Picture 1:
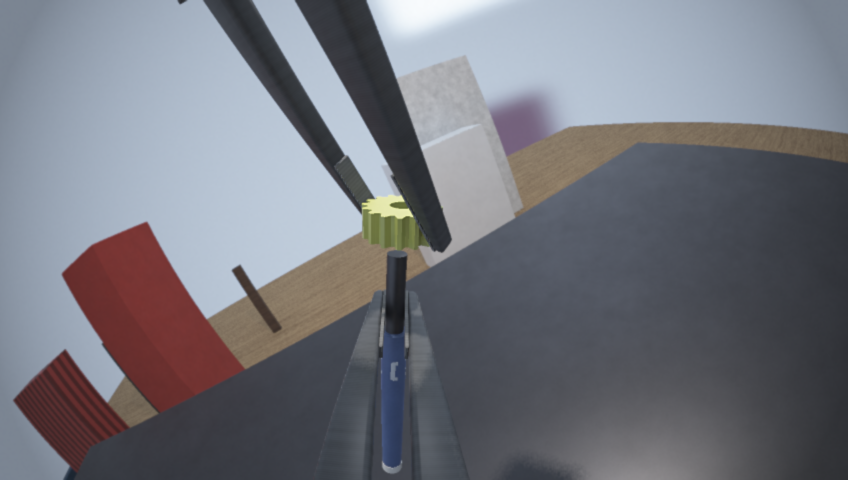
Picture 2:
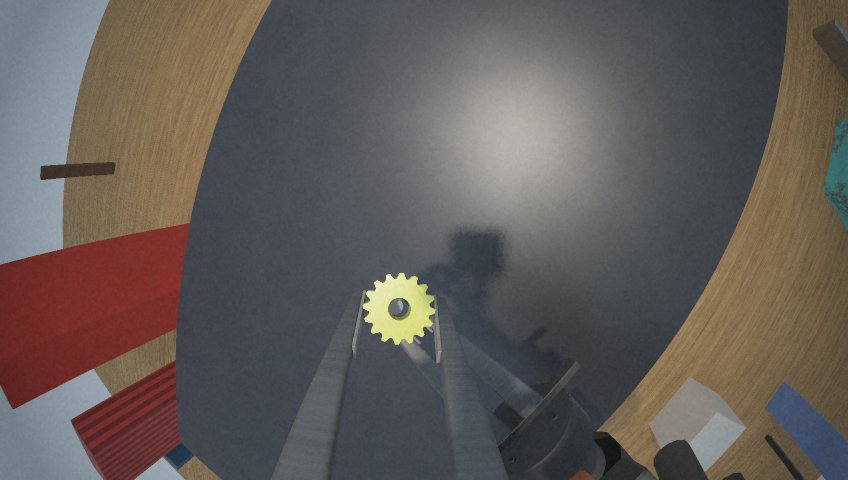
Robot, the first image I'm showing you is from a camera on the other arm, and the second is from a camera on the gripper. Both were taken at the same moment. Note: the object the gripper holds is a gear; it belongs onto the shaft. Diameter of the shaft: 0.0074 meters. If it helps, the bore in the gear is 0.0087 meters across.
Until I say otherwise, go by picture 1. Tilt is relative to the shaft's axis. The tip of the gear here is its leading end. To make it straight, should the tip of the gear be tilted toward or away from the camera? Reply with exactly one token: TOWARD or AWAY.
TOWARD
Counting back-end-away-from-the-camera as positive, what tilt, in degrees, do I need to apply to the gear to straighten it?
5 degrees
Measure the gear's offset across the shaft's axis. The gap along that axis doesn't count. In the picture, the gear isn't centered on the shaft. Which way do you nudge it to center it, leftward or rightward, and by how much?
Leftward, 1 mm
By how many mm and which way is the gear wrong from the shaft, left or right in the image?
1 mm right
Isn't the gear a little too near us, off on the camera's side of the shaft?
Yes
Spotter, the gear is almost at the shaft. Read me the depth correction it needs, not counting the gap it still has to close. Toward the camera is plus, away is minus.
-1 mm
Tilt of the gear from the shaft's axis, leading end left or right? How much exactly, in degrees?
Right, 1°
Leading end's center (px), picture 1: (401, 234)
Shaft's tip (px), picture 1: (397, 253)
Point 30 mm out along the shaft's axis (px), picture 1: (401, 169)
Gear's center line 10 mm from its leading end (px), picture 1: (402, 206)
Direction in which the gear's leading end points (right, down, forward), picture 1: [-0.05, 0.92, 0.38]
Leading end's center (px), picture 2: (398, 306)
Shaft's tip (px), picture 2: (394, 306)
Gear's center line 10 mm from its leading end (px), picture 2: (399, 309)
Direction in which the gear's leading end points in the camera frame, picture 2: [-0.12, 0.11, 0.99]
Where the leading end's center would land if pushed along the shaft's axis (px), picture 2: (398, 306)
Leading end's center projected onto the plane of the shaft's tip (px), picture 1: (400, 255)
